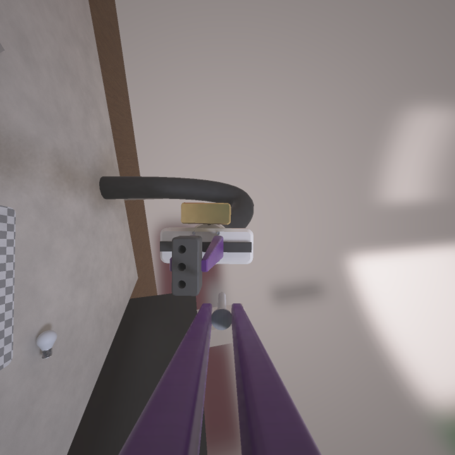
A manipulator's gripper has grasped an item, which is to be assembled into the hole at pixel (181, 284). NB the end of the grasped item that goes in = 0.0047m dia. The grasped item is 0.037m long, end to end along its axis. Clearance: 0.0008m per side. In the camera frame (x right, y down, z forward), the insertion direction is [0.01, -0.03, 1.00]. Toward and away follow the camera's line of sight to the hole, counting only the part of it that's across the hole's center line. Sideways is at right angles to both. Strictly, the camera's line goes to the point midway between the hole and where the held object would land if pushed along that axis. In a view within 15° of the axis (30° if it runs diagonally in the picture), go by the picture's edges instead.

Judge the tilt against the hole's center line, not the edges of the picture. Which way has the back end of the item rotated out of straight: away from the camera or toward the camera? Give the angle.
Toward the camera, 2°
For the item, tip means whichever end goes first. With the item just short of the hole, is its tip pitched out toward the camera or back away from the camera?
Back away from the camera
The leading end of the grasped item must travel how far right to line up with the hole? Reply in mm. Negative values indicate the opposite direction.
-28.4
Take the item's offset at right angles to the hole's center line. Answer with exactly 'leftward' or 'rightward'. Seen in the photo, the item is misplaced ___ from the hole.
rightward
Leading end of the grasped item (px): (222, 292)
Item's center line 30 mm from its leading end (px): (221, 312)
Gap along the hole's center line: 13.9 mm
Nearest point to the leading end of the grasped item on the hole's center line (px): (176, 291)
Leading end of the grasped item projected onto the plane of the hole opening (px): (222, 285)
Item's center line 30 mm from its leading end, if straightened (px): (219, 313)
